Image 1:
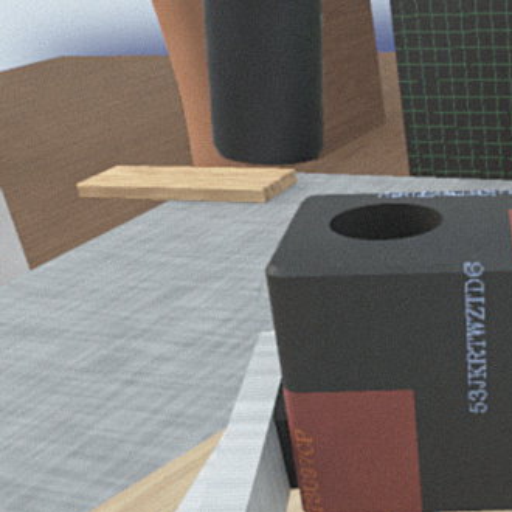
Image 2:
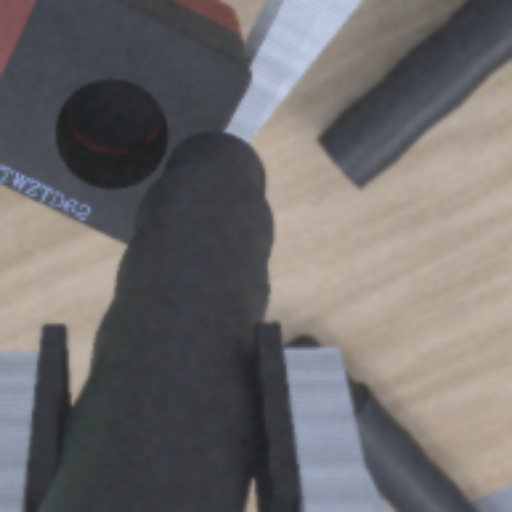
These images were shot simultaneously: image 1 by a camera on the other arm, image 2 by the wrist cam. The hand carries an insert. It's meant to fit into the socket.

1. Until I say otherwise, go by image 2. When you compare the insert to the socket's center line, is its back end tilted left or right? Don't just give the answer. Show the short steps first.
Leading end at [215, 178]
50 mm back along its center line: [158, 456]
If it were straight, that would be at [249, 453]
The difference has a component of 90.7 px left
At about 18.07 px/mm, that's 90.7 / 18.07 = 5.0 mm
Its back end leans asin(5.0 / 50) = 6° that way, so its leading end points right
Answer: Left
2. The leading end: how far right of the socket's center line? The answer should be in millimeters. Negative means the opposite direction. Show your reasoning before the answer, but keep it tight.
Leading end at [215, 178], socket at [111, 135]
Gap along the axis ≈ 6.8 mm
Pushed straight in, it lands at [212, 155]
Its miss has a component of 100.1 px right
Scale that way ≈ 11.17 px/mm
Offset = 100.1 / 11.17 = 9.0 mm
Answer: 9.0
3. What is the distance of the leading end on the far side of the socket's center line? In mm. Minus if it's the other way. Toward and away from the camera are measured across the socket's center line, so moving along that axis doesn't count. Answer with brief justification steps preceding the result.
Image 2: leading end at [215, 178], socket at [111, 135]
Image 1: leading end at [269, 154], socket at [386, 220]
Let g be the gap along the axis, d the offset away from image 2's camera, and s the offset to the right in image 2
s ≈ 9.0 mm
In image 2 it looks 2.7 mm out along the axis: 0.27 g + 0.95 d - 0.12 s = 2.7
In image 1 it looks 5.9 mm out along the axis: 0.95 g + 0.3 d - 0.12 s = 5.9
Solving: g = 6.7 mm, d = 2.1 mm
Answer: 2.1
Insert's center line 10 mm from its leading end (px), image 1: [264, 23]
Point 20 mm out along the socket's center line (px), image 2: [105, 207]
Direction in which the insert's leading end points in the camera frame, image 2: [0.09, -0.45, 0.89]
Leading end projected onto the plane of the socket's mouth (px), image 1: [281, 232]
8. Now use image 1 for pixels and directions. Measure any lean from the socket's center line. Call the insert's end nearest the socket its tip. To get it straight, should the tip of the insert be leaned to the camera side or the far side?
Lean it 2° to the far side.
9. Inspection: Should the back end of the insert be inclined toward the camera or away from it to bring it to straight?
The back end should be inclined 2° toward the camera.
